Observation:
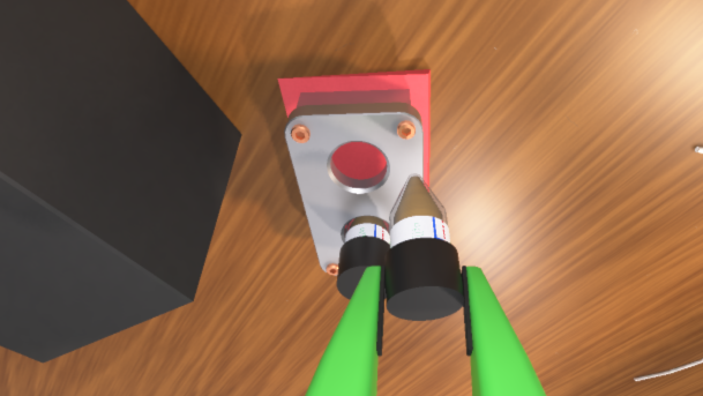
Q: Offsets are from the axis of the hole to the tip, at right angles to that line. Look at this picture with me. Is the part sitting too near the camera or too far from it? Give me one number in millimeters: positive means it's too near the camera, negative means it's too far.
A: +4 mm
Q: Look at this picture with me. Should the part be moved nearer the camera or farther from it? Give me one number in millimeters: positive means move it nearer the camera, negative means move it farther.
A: -4 mm
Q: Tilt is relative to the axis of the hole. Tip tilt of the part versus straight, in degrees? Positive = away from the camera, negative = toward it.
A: -11°
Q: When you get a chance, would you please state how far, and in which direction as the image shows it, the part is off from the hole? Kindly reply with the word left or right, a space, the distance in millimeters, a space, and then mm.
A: right 18 mm
